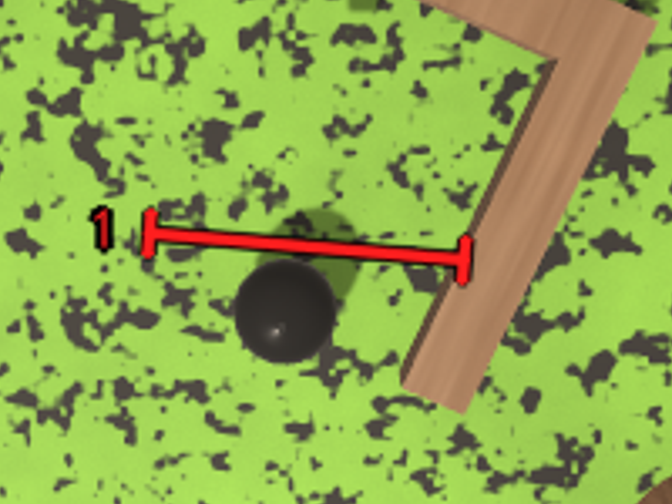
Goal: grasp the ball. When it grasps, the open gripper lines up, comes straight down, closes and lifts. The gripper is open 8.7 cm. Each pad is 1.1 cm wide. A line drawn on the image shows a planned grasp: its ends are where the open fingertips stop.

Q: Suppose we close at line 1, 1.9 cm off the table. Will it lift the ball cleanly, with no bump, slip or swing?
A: No
